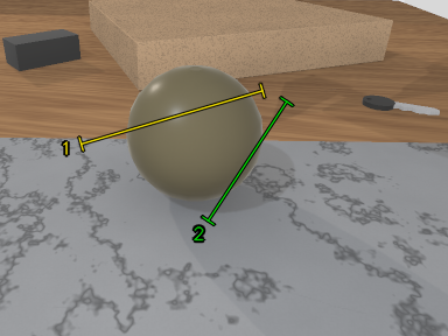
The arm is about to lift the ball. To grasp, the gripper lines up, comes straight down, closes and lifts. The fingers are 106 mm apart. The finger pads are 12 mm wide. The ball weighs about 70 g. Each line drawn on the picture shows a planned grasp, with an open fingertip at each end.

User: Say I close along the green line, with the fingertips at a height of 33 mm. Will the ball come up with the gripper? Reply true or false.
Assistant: false
